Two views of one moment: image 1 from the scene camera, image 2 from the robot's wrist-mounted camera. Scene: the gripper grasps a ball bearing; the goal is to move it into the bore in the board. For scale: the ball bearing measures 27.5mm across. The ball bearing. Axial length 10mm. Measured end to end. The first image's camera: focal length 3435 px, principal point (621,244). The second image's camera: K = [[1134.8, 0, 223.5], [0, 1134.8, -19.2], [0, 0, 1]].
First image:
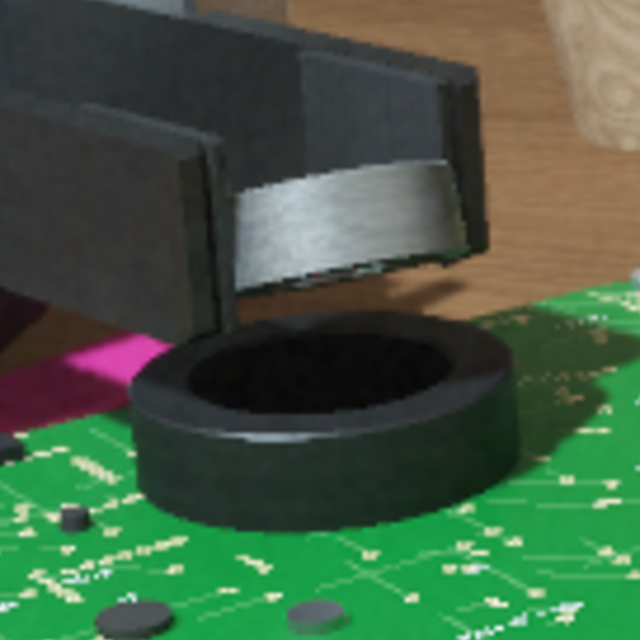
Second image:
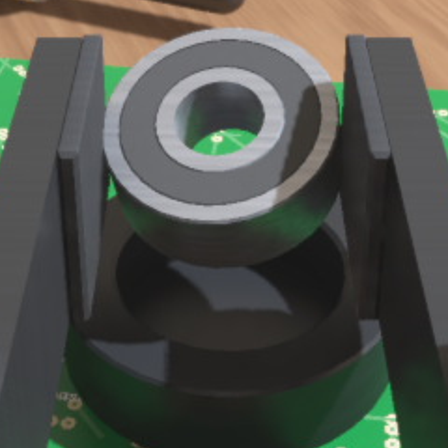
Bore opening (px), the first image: (321,369)
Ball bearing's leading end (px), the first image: (339,275)
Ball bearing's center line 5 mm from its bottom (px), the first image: (330,229)
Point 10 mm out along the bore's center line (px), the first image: (314,280)
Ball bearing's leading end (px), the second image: (229,165)
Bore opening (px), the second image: (230,263)
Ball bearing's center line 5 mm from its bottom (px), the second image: (223,140)
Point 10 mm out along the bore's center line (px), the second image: (230,195)
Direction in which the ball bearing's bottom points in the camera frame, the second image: [0.12, 0.68, 0.72]
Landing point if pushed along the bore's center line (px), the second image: (228,240)
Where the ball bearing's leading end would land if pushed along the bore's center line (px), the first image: (347,377)
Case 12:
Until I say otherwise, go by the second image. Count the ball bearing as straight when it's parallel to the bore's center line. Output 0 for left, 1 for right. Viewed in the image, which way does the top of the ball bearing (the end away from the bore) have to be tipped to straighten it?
1
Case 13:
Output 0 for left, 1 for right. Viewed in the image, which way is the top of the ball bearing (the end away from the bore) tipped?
0
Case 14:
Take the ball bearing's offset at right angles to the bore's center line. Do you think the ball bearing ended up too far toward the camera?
No
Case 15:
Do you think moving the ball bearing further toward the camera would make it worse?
No
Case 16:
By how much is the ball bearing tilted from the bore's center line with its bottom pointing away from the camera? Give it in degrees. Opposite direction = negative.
+20
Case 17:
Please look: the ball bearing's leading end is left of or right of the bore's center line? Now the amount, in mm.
0 mm
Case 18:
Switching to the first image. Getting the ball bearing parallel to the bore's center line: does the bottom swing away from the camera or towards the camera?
Away
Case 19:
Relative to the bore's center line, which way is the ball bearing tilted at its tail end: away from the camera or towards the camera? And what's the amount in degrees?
21° away
